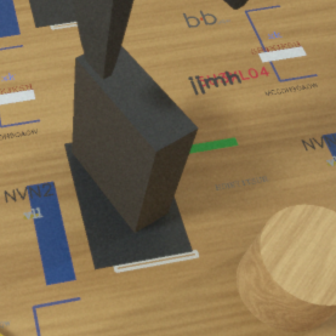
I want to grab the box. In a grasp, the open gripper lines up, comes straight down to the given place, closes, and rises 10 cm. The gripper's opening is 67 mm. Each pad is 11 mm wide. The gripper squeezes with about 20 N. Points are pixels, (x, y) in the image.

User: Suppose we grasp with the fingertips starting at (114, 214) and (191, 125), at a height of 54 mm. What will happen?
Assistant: It's held firmly, and lifts cleanly.
